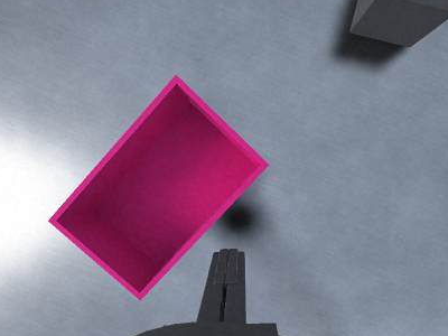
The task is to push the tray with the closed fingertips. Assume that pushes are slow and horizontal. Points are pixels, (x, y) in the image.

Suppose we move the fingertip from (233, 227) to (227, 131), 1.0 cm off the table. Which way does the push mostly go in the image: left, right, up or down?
up

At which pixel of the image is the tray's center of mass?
(170, 189)

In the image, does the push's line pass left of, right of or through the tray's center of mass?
Right of it

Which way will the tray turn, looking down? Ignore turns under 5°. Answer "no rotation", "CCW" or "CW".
CCW
